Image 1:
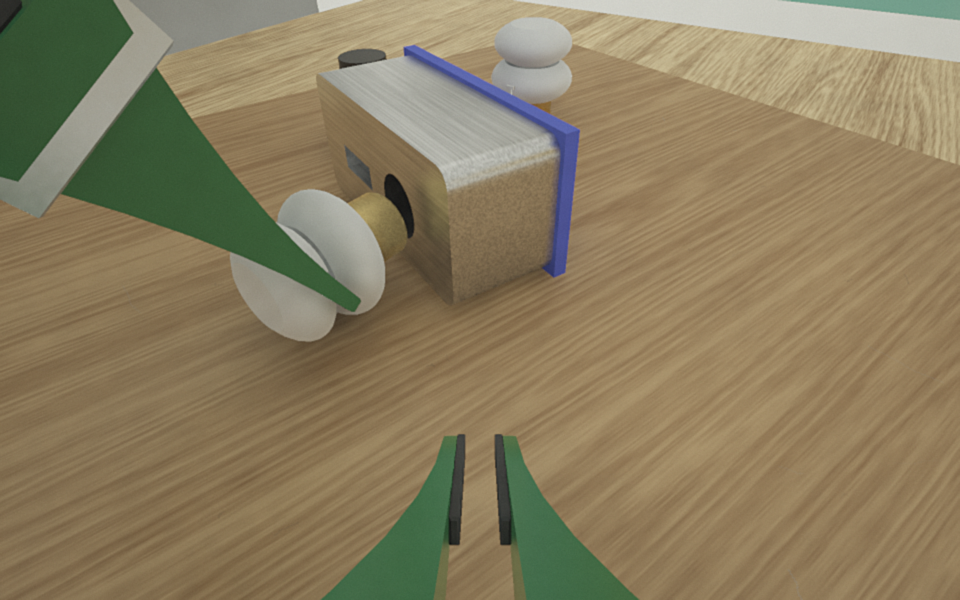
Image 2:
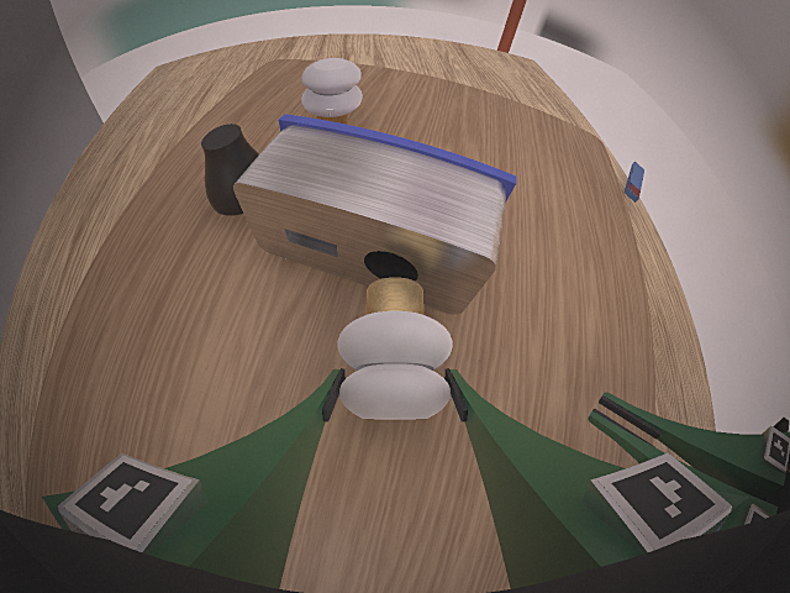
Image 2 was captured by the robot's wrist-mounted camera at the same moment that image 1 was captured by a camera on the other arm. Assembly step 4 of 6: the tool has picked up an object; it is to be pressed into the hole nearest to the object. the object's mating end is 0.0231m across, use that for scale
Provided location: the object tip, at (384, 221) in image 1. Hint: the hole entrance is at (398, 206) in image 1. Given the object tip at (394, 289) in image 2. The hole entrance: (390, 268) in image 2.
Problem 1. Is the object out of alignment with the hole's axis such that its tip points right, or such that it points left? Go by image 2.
left
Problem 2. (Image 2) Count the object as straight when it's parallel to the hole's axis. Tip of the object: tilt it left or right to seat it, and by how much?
Right by 18°
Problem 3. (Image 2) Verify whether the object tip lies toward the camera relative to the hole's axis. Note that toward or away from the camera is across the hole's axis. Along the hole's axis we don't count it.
no
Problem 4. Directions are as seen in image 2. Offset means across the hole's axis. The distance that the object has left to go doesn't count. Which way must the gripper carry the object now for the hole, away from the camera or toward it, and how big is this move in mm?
Toward the camera, 1 mm.
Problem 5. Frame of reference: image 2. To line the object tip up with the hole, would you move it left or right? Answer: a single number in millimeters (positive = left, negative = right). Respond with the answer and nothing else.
5
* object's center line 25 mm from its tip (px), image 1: (328, 255)
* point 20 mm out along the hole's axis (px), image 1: (346, 223)
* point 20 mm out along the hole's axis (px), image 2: (374, 310)
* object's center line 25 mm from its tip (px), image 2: (394, 349)
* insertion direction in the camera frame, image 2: [0.31, -0.85, 0.43]
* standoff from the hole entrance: 8 mm
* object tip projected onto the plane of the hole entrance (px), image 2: (400, 273)
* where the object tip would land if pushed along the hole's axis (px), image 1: (404, 215)
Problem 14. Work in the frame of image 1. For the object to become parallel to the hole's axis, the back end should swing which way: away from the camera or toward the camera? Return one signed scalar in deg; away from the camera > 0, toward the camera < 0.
15
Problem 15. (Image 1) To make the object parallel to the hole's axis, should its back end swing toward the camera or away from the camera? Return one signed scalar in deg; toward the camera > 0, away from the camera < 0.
-15
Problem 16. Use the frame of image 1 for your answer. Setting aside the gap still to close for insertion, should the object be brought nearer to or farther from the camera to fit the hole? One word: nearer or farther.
farther
